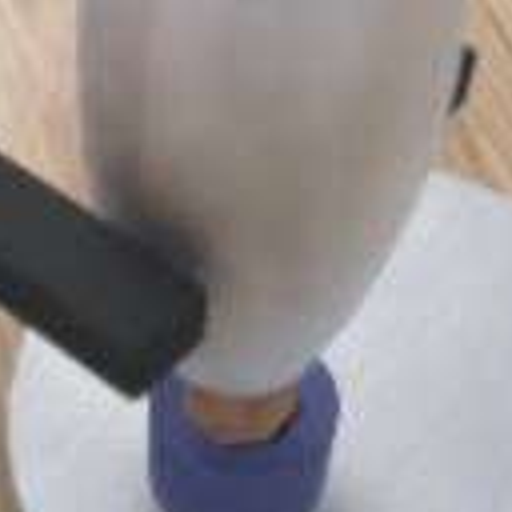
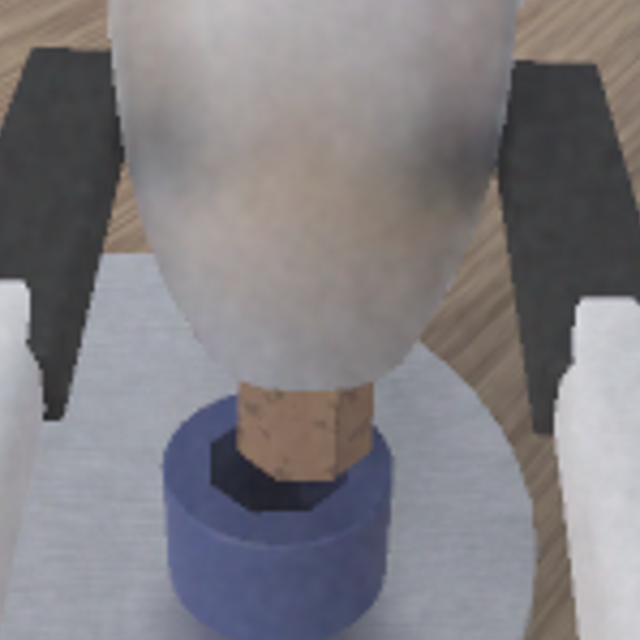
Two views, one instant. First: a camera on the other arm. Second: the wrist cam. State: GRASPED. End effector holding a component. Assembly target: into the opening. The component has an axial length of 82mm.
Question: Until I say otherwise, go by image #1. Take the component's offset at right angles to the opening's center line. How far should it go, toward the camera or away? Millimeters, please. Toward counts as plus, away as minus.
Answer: -3 mm

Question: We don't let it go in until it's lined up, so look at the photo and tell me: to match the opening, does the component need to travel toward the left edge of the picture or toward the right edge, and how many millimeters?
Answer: Toward the right edge, 1 mm

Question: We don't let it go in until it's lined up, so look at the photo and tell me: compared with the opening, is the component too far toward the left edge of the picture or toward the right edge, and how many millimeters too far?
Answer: Toward the left edge, 1 mm
